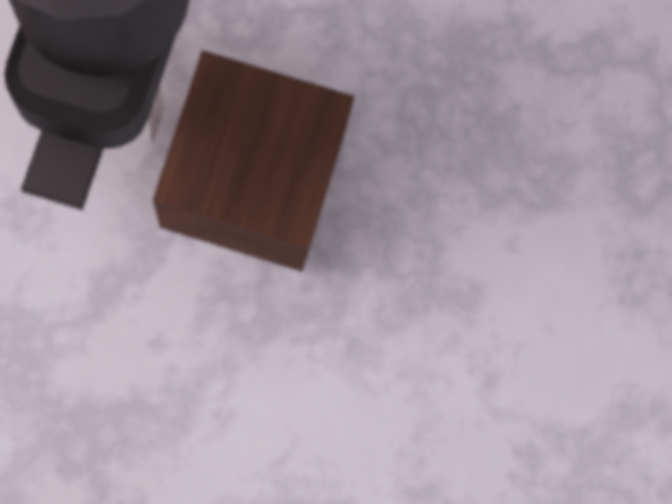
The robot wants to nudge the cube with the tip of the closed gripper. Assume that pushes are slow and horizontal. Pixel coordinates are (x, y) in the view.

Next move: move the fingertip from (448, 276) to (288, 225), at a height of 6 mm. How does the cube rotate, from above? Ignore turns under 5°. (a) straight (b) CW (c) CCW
b
